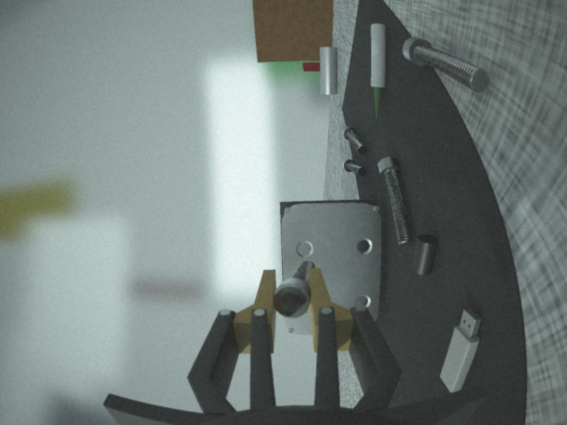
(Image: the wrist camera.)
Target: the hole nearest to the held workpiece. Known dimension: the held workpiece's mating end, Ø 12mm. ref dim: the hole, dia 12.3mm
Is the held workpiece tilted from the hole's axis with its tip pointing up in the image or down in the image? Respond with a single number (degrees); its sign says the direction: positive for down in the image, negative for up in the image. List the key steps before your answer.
Tip at [308, 267]
50 mm back along its center line: [298, 286]
If it were straight, that would be at [313, 288]
The difference has a component of 2.0 px up in the image
At about 1.61 px/mm, that's 2.0 / 1.61 = 1.2 mm
Its back end leans asin(1.2 / 50) = 1° that way, so its tip points down in the image
Answer: 1
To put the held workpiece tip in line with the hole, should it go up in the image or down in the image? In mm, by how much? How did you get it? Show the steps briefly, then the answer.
Tip at [308, 267], hole at [304, 249]
Gap along the axis ≈ 46.1 mm
Pushed straight in, it lands at [304, 255]
Its miss has a component of 6.2 px down in the image
Scale that way ≈ 1.06 px/mm
Offset = 6.2 / 1.06 = 5.8 mm
Answer: up, 5.8 mm
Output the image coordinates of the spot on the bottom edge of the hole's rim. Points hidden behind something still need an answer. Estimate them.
[304, 255]
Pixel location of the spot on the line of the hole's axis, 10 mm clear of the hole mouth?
[305, 251]
